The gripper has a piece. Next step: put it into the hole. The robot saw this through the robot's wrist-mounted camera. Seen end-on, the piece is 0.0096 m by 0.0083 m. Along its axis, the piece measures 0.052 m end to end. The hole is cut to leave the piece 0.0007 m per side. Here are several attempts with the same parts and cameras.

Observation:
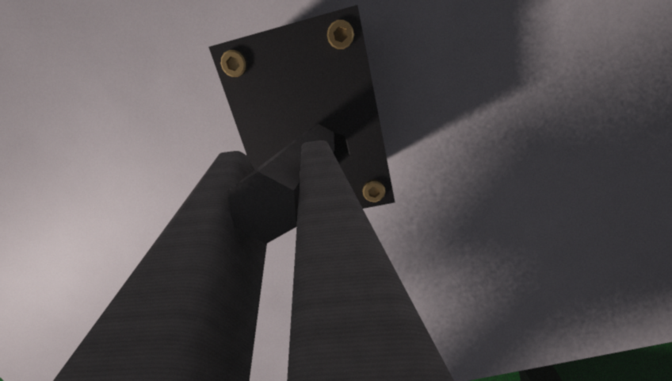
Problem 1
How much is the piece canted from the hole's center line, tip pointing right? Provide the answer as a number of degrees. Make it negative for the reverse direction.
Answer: +3
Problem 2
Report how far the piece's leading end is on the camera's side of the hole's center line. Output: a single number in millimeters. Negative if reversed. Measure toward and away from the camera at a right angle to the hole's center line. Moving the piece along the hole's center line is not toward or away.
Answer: +1.7
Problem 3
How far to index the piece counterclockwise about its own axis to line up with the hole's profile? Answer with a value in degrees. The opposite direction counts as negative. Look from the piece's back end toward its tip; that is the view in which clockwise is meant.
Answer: +11
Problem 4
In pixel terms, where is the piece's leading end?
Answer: [319, 141]

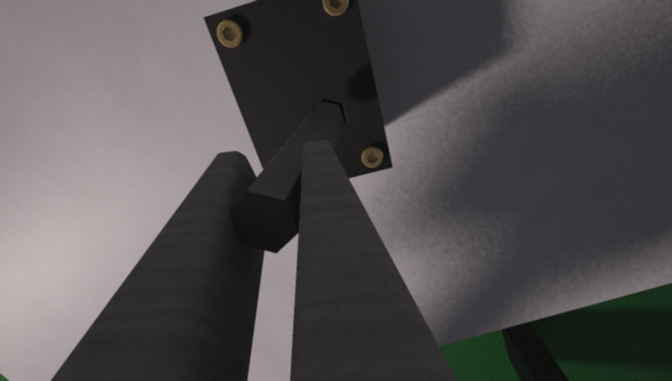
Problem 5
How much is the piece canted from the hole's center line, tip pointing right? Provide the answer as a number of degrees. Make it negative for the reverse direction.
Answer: +8
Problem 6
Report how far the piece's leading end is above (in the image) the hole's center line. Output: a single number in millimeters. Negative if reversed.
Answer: +1.7
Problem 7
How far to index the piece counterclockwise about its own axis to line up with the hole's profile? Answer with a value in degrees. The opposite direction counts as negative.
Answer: -3
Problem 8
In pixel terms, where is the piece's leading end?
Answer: [326, 118]

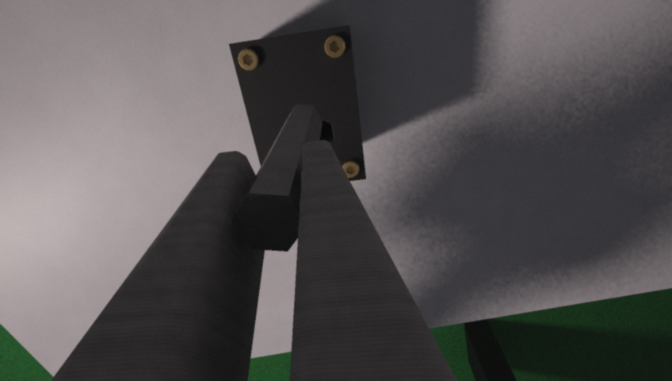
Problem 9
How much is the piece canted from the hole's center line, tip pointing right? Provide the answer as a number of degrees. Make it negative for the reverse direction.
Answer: -1
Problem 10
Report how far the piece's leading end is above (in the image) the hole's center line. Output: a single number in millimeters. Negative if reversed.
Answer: +12.3
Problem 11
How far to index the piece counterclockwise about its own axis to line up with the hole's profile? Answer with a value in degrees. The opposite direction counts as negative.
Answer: -18
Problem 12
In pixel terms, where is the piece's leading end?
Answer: [304, 119]

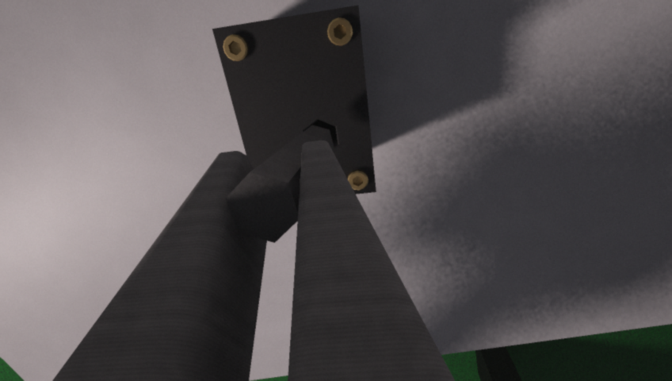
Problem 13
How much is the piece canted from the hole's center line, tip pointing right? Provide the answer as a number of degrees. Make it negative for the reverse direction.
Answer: +4
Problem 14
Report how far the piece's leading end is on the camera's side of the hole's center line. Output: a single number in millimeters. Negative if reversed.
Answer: +1.6
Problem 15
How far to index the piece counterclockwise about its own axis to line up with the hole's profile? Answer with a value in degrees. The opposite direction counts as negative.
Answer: -8
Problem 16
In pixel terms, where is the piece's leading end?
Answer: [317, 142]
